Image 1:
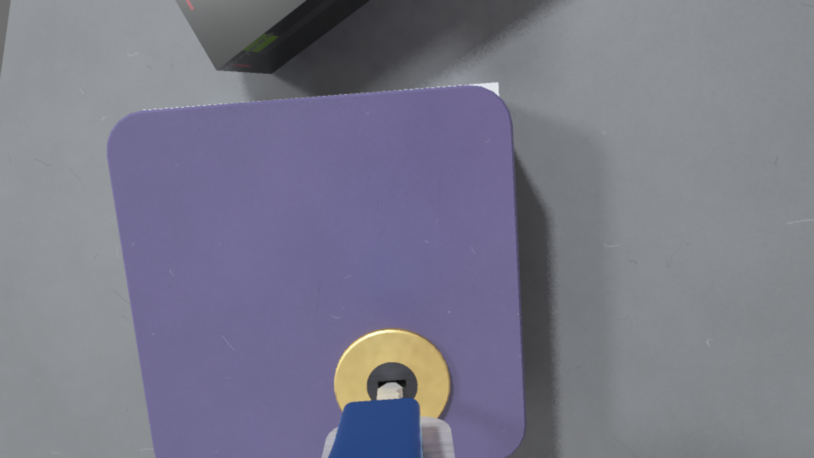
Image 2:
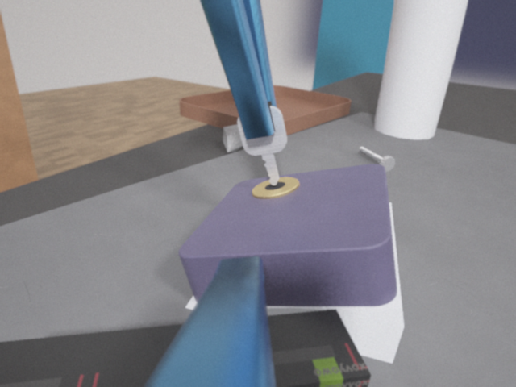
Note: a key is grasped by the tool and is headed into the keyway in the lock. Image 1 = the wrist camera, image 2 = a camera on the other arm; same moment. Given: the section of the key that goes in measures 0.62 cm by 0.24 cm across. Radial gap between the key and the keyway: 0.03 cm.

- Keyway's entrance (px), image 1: (392, 386)
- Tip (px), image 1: (391, 387)
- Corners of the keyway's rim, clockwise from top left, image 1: (377, 381), (405, 379), (406, 391), (378, 393)
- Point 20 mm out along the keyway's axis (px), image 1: (390, 426)
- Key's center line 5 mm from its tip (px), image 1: (391, 396)
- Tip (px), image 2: (274, 184)
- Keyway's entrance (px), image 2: (275, 186)
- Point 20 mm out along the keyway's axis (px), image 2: (267, 152)
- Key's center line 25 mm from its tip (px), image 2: (264, 142)
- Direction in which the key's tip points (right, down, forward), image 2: [0.23, 0.91, 0.35]
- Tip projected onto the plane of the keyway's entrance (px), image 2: (275, 186)
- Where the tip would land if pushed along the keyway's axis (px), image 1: (391, 385)
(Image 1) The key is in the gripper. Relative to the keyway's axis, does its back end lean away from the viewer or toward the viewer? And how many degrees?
0°
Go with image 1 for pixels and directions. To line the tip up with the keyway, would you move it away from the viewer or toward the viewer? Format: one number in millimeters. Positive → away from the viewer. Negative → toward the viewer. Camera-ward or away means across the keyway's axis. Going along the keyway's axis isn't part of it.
0.1
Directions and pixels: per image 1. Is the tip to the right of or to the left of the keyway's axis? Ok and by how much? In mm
Left, 0.1 mm
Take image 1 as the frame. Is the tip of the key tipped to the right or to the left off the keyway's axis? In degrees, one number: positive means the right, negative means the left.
0
